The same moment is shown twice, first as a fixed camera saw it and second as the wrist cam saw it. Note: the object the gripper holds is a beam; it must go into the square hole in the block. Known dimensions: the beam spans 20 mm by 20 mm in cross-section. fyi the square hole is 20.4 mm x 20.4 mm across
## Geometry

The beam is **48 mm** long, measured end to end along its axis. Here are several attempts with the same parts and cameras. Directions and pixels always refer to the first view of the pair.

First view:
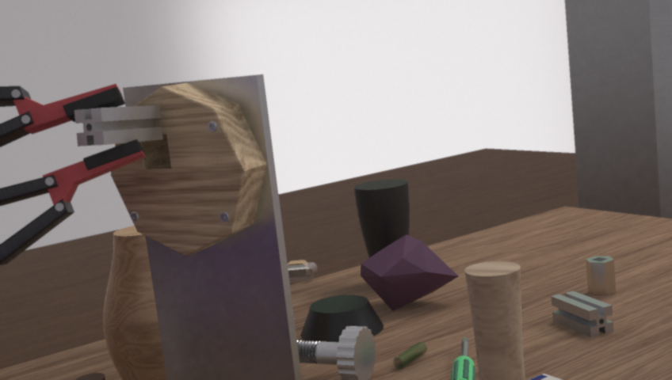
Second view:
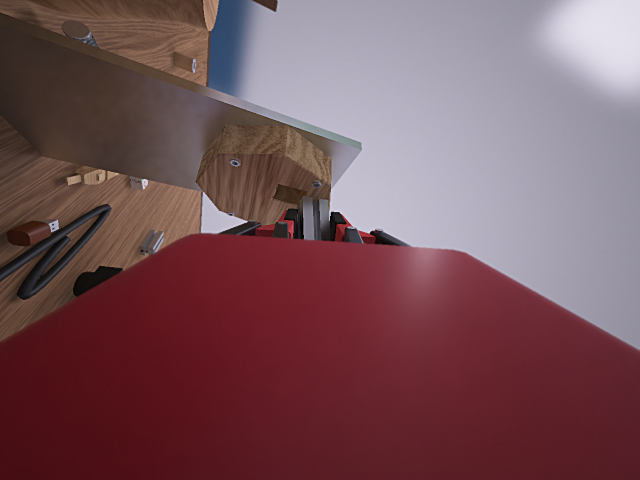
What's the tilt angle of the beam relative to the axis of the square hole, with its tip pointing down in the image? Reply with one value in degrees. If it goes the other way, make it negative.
5

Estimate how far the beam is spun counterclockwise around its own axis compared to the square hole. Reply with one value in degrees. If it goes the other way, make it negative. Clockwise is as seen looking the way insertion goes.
0

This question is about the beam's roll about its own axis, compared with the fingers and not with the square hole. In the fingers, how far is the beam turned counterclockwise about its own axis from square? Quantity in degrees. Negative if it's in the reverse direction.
-17

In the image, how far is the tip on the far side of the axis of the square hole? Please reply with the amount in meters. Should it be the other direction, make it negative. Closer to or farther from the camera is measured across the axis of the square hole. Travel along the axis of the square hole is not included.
-0.003

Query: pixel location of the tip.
(148, 123)

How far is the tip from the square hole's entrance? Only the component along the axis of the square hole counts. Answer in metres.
0.003 m

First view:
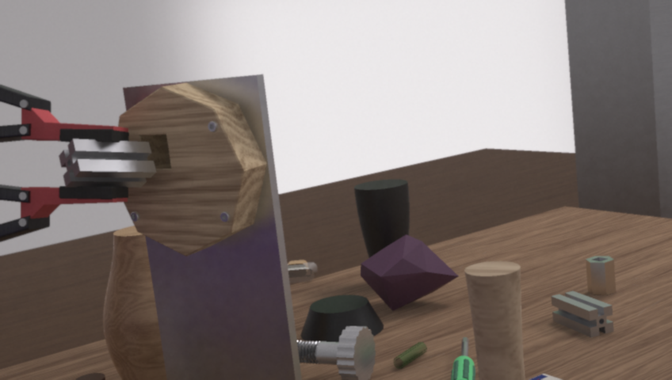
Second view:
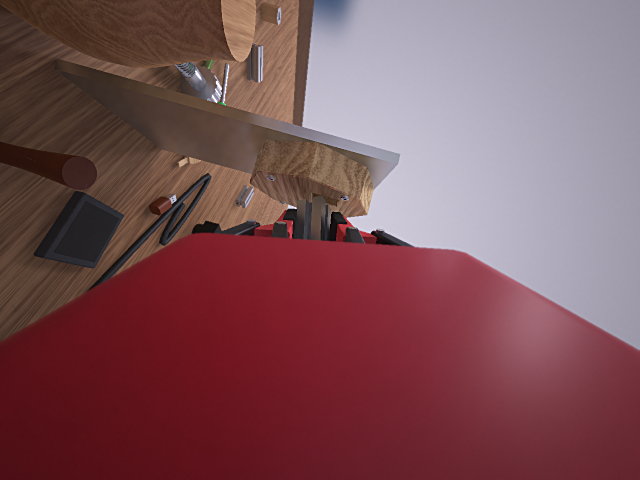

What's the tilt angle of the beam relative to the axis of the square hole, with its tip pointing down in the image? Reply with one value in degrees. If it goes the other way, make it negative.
14

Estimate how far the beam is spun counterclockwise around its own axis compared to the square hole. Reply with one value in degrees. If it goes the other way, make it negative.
27

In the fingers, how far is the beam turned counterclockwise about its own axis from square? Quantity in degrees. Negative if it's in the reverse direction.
27

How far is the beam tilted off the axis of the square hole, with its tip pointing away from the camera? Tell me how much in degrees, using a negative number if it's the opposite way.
-16

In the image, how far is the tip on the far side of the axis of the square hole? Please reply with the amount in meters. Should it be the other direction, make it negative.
0.004

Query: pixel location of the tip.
(144, 164)

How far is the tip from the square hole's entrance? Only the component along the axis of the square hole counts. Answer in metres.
0.007 m
